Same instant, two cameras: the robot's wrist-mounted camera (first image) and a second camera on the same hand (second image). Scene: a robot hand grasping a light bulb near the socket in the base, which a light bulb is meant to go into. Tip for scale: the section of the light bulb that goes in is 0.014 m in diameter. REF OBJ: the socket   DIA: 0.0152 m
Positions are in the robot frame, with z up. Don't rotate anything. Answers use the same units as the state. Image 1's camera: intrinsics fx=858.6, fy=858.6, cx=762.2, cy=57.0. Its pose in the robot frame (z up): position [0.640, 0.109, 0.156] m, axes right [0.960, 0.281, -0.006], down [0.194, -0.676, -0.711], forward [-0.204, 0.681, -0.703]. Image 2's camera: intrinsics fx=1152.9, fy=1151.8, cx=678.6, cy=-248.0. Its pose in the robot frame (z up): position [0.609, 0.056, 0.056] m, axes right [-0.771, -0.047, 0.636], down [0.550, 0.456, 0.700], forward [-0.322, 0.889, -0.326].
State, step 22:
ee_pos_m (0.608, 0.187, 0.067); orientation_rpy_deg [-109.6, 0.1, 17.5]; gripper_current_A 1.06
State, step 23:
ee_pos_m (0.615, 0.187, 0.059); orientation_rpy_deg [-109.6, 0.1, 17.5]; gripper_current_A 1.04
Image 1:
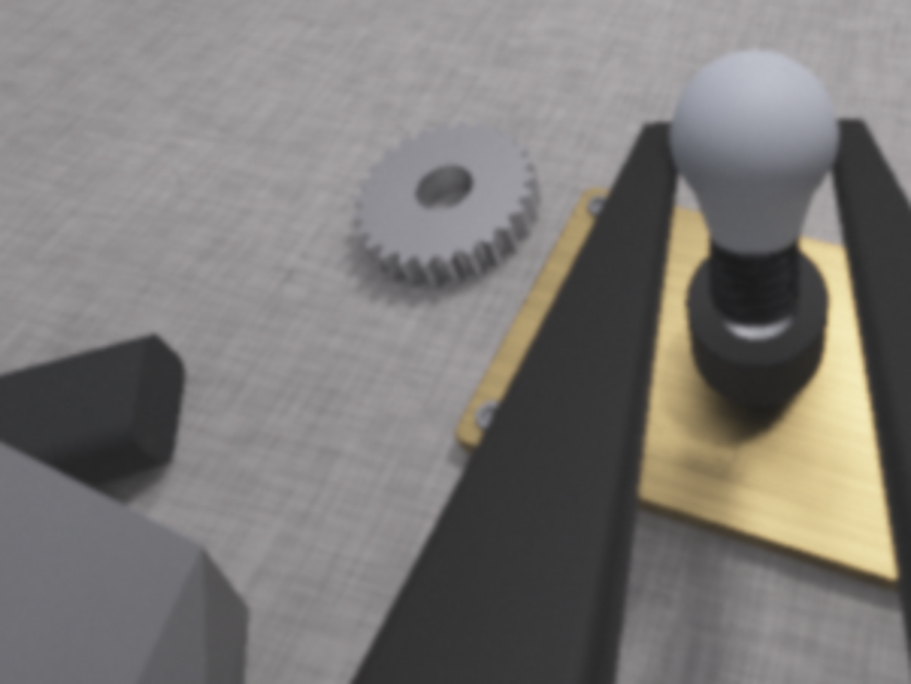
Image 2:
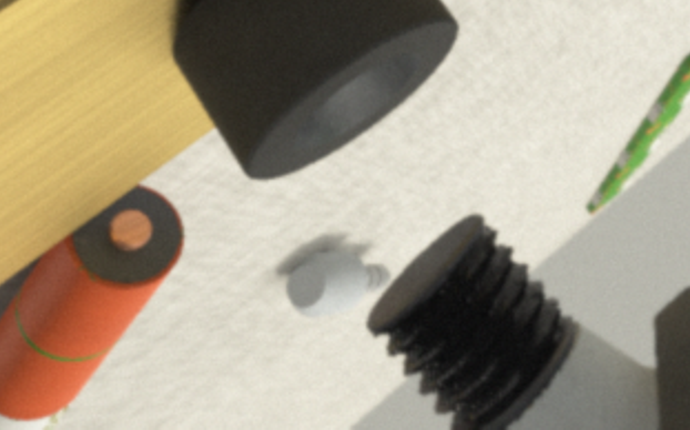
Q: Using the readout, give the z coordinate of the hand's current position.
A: 0.059

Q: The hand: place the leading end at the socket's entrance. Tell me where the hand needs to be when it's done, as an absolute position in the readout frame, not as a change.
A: (0.612, 0.198, 0.040)
